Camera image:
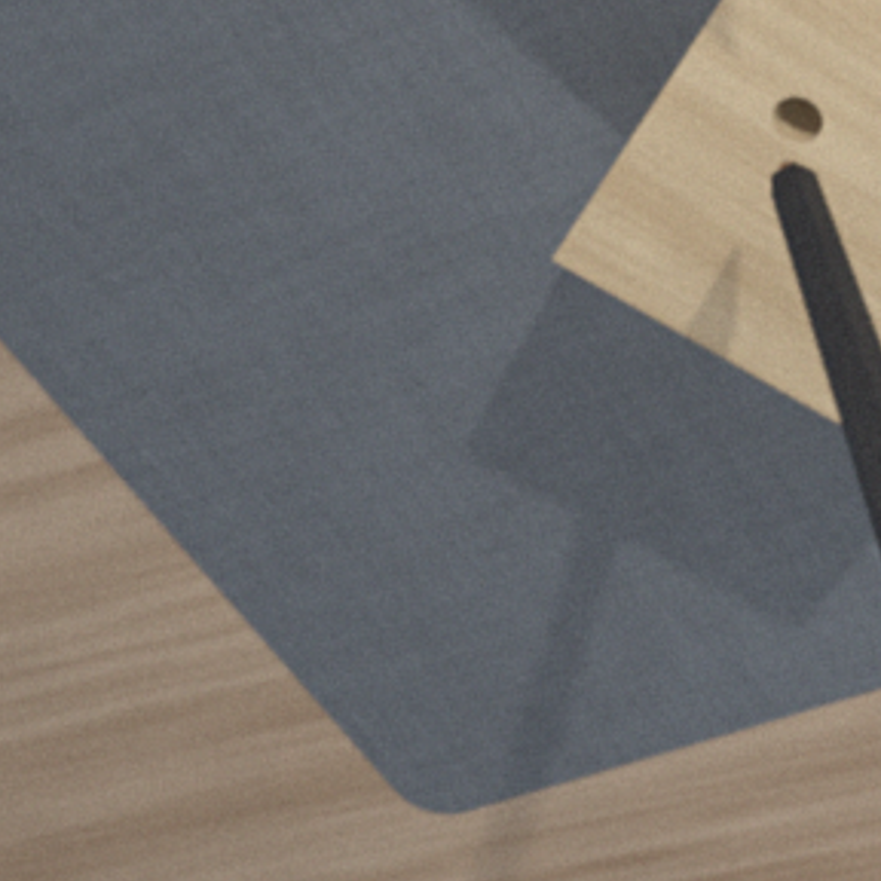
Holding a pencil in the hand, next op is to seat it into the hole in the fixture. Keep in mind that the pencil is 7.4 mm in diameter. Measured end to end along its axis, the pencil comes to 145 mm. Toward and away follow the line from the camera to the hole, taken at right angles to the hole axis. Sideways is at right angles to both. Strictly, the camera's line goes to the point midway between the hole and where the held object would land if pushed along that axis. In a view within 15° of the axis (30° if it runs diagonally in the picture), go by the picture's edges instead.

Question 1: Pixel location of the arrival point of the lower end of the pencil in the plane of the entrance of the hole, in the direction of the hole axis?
[804, 122]
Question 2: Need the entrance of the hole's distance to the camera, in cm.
25.1 cm
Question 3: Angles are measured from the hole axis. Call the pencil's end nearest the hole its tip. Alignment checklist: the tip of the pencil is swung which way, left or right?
left
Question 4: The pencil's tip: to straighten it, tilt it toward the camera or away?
Toward, by 14°.
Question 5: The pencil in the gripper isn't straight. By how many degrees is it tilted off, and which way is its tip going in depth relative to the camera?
14°, tip away from the camera
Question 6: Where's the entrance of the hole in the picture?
[797, 119]
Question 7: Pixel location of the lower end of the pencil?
[785, 161]
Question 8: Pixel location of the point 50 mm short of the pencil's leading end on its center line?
[838, 315]
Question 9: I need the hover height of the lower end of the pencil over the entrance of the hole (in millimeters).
13.0 mm
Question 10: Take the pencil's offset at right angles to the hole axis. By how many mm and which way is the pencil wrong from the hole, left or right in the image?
1.1 mm right
